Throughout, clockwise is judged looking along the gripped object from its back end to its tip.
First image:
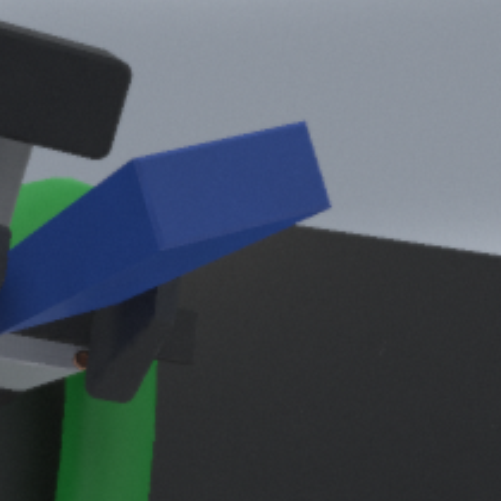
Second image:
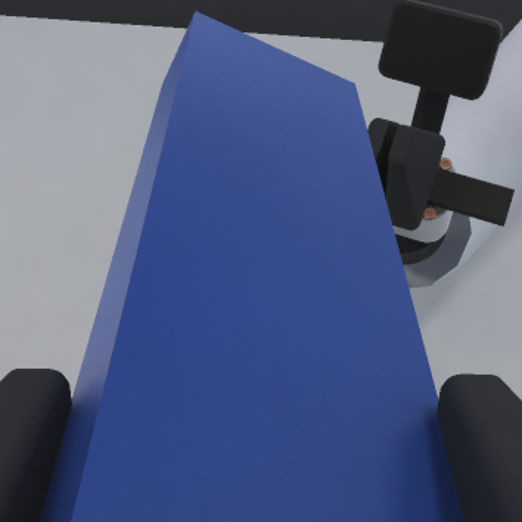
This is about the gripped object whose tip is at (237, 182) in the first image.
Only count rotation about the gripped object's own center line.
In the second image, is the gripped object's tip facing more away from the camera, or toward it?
away
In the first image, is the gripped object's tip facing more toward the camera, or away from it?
toward
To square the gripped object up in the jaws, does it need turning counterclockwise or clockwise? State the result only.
counterclockwise
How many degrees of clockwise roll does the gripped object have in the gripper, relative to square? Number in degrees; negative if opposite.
25
